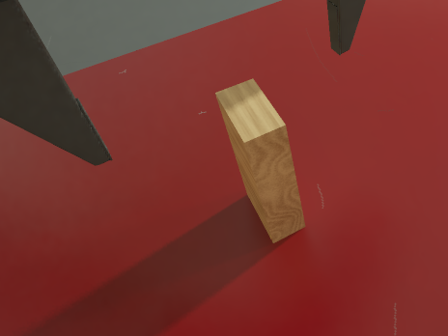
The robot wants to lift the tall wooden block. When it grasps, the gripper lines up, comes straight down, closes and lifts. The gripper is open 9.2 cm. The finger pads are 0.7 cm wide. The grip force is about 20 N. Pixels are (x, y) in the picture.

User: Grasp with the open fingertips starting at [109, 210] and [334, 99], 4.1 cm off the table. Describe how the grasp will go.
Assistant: It's held firmly, and lifts cleanly.
